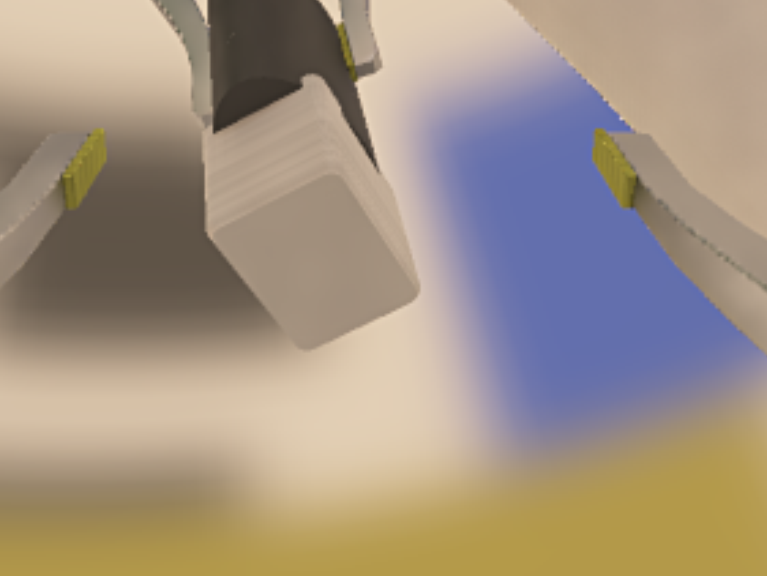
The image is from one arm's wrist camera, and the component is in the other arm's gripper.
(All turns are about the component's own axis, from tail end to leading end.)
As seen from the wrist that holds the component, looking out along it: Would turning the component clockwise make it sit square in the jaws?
no
